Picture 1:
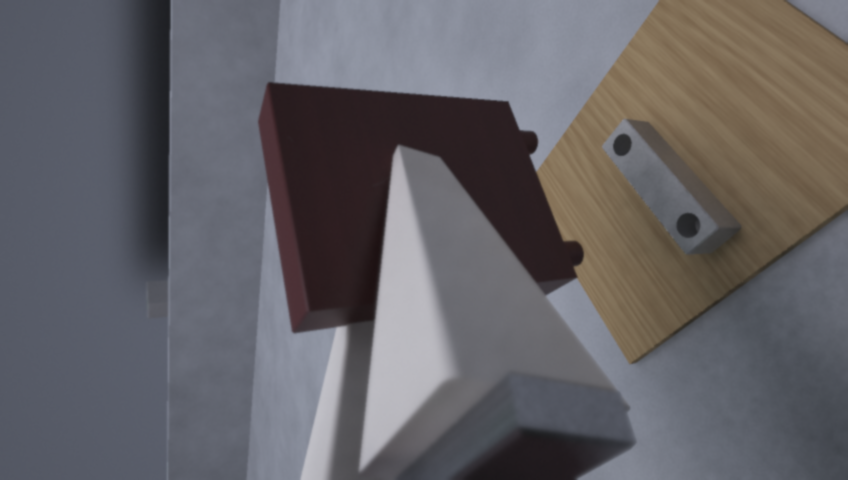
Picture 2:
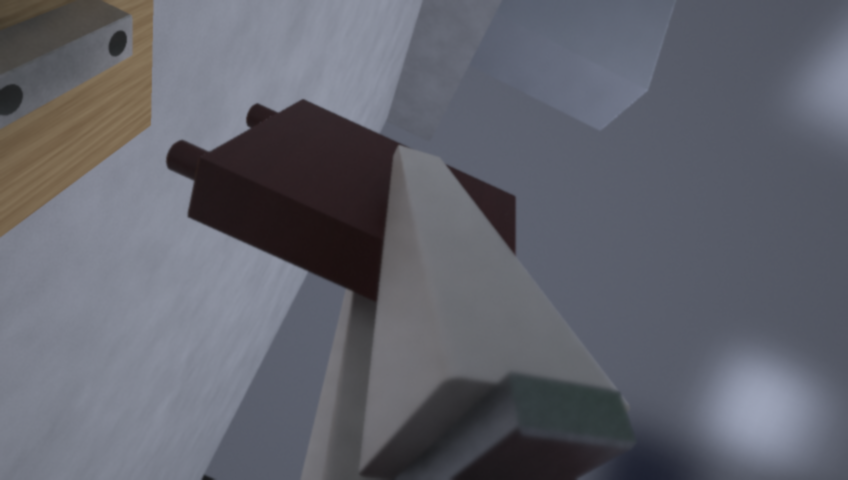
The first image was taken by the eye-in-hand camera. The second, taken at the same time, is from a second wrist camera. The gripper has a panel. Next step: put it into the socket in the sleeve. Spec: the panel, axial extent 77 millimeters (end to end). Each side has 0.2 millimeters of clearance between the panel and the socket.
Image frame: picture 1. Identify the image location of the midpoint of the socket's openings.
(653, 182)
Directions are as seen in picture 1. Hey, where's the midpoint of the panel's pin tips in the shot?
(552, 195)
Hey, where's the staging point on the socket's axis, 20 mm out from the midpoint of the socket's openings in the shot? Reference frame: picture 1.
(609, 180)
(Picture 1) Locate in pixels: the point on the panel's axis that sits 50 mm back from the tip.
(392, 199)
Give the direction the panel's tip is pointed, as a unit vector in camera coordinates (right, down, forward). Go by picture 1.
[0.89, -0.05, 0.46]
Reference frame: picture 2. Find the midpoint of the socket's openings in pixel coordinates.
(69, 68)
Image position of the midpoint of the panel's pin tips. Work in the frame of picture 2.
(217, 131)
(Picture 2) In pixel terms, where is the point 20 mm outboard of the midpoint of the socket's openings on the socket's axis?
(144, 104)
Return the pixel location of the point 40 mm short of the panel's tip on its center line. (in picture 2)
(367, 199)
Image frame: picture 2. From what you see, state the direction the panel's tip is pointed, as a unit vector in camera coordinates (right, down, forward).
[-0.91, -0.41, -0.02]
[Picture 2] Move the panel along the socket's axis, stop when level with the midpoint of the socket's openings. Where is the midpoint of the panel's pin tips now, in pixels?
(60, 56)
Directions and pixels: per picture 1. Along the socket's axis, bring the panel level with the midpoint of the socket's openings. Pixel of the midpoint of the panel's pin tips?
(647, 197)
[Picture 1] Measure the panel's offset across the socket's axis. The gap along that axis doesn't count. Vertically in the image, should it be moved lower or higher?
Higher
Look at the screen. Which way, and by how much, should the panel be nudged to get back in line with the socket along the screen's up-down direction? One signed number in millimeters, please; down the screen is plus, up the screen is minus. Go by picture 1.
-5 mm
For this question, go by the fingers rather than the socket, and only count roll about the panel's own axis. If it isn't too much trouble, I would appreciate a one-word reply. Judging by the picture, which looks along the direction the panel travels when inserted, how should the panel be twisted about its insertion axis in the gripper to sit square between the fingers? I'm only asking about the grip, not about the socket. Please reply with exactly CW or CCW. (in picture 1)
CCW
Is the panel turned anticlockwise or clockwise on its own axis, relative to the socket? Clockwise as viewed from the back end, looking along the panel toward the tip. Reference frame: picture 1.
clockwise
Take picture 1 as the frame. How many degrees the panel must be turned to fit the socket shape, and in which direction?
14° counterclockwise
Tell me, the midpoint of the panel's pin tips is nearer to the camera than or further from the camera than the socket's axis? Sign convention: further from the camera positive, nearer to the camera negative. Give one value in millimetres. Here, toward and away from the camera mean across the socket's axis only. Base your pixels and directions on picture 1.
1
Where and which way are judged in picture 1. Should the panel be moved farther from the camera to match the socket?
No
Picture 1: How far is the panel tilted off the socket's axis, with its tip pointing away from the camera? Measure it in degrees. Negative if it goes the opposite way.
-1
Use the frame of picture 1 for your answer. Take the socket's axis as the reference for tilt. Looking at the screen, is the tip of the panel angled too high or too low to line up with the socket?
Too high
